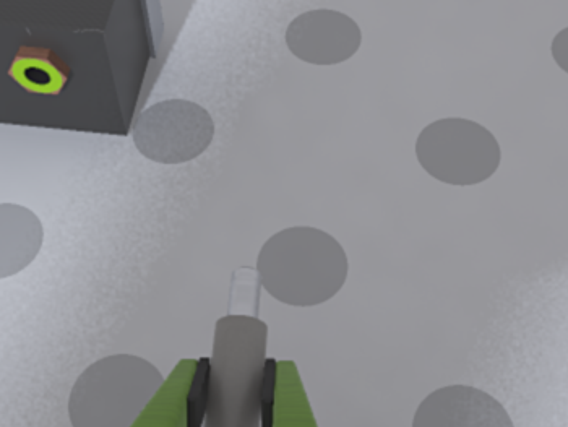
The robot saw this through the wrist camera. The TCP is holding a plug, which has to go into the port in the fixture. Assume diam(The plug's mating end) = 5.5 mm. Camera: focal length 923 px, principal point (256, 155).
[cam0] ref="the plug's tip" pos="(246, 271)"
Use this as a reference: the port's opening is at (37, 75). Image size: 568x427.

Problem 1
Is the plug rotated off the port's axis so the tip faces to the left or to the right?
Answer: left
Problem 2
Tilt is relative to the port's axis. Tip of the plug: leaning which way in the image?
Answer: Left
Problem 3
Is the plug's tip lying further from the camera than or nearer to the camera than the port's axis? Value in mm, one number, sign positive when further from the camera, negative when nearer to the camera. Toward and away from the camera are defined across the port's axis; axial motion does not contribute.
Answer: -14.2
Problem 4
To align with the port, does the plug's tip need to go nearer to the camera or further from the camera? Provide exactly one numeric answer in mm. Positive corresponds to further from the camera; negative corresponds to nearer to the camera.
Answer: 14.2
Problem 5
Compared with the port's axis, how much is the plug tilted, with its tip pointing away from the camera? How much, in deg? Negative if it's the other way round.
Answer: 3
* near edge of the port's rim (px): (38, 67)
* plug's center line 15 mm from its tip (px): (239, 348)
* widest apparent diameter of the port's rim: 29 px
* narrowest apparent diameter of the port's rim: 17 px
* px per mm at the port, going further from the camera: 2.9
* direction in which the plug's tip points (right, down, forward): [0.08, -0.79, 0.60]
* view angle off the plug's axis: 60 deg
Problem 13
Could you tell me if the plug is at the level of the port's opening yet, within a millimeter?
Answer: no
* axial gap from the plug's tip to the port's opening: 40.4 mm
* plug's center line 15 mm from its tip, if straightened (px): (233, 349)
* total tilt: 4 deg
